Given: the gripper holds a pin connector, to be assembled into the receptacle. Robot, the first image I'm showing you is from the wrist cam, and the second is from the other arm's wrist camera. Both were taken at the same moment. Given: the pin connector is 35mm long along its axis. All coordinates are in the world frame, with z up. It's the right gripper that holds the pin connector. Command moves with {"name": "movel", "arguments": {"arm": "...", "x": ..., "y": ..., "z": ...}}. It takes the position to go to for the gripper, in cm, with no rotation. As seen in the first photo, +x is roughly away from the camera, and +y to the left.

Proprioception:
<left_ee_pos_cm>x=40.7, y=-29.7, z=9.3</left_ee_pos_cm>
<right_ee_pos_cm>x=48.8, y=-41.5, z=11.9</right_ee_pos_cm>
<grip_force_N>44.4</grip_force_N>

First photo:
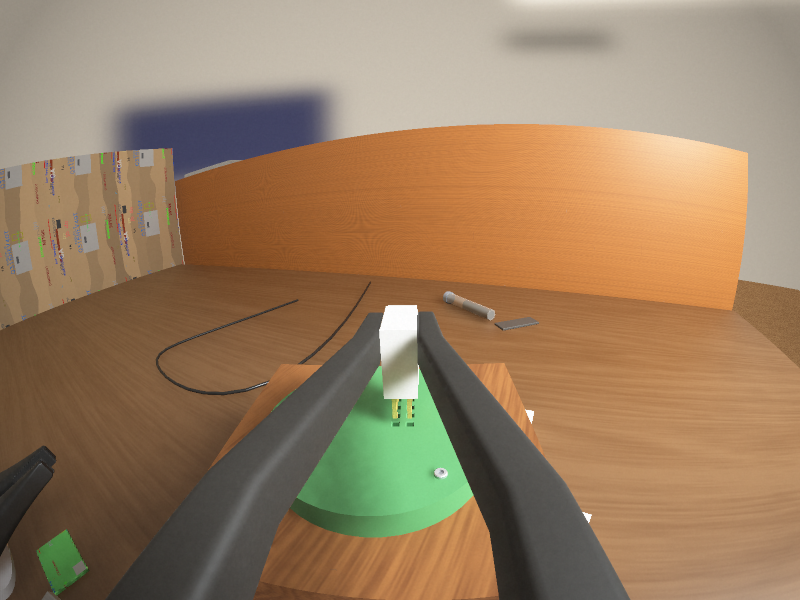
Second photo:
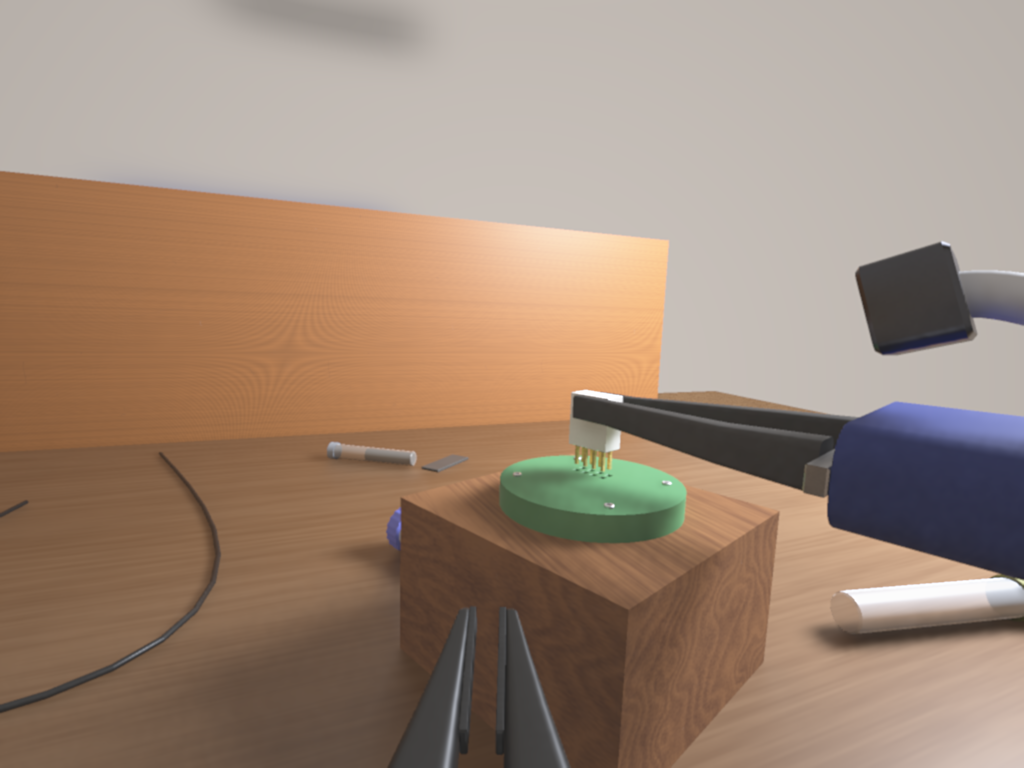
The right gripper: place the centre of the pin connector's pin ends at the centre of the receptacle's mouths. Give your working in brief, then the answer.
Now at x=48.8, y=-41.5, z=11.9
Move by x=0.0, y=0.0, z=-0.3
x: 48.8 + 0.0 = 48.8
y: -41.5 + 0.0 = -41.5
z: 11.9 - 0.3 = 11.6
=> {"name": "movel", "arguments": {"arm": "right", "x": 48.8, "y": -41.5, "z": 11.6}}
